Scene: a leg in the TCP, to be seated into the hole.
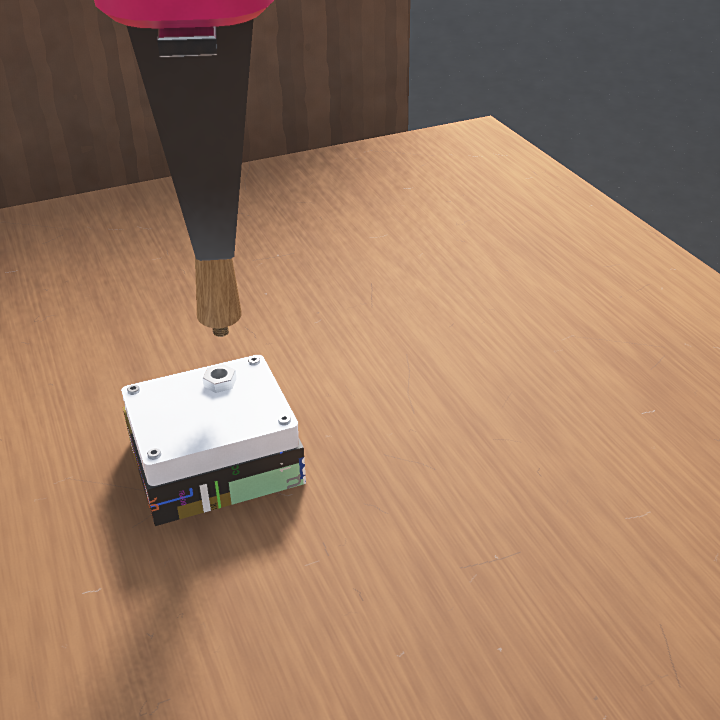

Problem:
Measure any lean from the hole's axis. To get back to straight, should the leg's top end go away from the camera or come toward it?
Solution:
Away
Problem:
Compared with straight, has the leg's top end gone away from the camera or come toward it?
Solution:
Toward
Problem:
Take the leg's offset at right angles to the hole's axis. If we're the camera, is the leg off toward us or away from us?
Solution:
toward us
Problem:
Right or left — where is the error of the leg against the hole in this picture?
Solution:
Right
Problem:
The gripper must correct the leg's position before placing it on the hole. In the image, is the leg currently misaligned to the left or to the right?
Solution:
To the right
